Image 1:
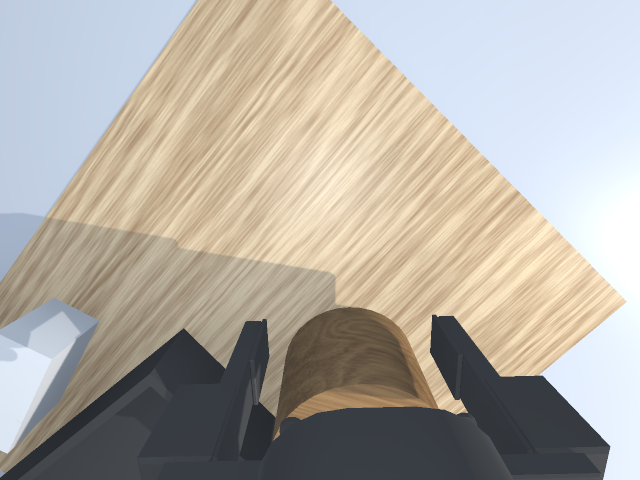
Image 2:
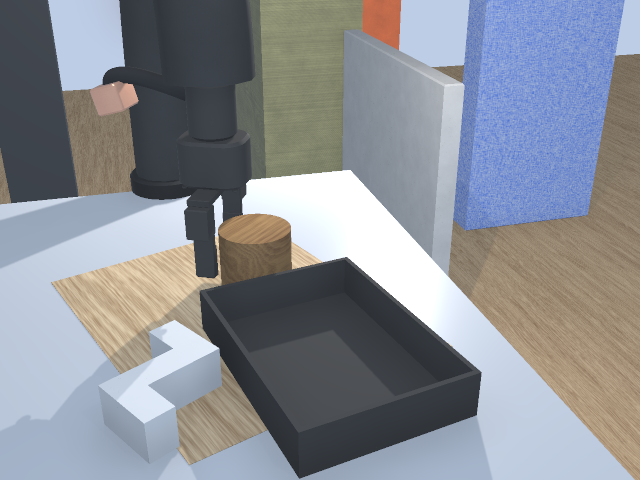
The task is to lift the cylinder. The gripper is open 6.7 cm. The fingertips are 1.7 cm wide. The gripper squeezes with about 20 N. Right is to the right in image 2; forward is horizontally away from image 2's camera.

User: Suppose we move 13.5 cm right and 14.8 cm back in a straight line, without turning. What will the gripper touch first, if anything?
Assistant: The cylinder
